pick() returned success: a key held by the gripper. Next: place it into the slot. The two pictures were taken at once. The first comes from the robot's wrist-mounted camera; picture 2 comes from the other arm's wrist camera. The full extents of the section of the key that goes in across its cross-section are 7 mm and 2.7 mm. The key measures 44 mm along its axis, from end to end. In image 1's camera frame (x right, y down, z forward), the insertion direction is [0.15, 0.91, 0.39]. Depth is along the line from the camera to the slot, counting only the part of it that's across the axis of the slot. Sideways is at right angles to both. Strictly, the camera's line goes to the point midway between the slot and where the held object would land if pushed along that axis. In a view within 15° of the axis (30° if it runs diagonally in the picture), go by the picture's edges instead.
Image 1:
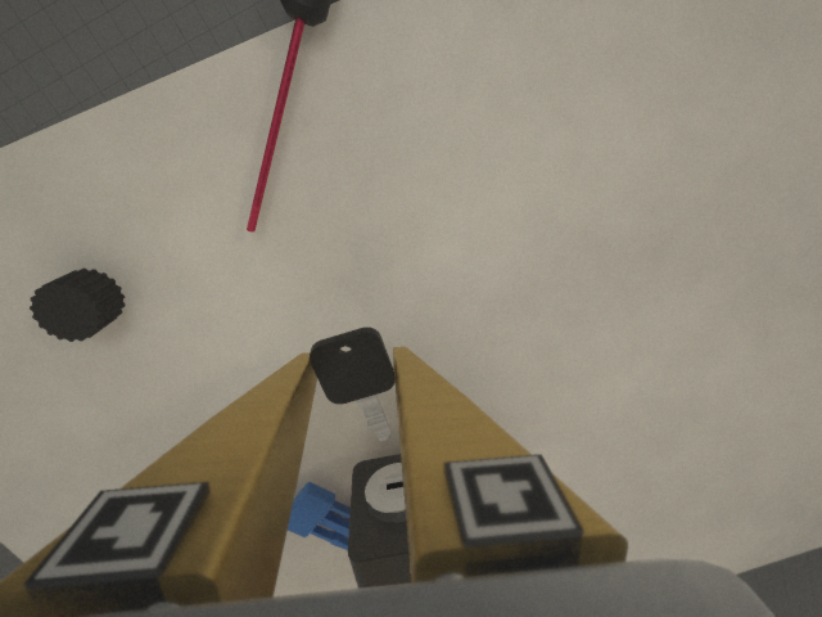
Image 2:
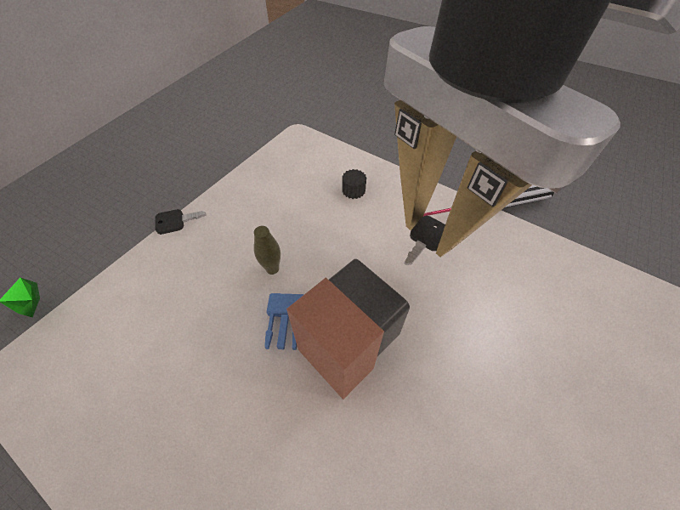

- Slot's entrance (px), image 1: (396, 485)
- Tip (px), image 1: (383, 438)
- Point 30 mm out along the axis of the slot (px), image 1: (382, 424)
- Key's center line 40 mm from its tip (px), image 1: (345, 348)
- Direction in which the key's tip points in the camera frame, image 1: [0.27, 0.85, 0.44]
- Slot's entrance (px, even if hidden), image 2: (379, 290)
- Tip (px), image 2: (405, 263)
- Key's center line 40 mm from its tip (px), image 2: (435, 226)
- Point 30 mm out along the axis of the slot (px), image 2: (408, 264)
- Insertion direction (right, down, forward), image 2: [-0.72, 0.56, -0.40]
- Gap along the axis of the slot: 26.5 mm
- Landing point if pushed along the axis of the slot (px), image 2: (379, 286)
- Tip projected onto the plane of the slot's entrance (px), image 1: (395, 493)
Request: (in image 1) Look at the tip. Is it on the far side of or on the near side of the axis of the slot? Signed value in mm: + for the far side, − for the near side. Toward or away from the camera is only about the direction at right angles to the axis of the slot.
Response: -3.7
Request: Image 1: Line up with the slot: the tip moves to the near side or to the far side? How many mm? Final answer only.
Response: Far side, 3.7 mm
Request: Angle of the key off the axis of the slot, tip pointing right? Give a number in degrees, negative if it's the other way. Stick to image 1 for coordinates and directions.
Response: +7.8
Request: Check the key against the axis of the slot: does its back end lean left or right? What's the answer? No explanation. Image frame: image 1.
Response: Left
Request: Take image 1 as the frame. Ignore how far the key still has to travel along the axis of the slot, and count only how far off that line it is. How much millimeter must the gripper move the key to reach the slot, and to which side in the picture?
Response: 0.8 mm to the right
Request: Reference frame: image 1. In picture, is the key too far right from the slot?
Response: No
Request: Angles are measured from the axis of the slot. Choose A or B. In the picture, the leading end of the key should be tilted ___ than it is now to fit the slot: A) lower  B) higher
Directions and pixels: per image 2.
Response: B
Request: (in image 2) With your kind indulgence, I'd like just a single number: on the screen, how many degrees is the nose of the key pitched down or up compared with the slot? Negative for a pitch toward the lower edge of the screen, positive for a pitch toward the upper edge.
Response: -8.1°
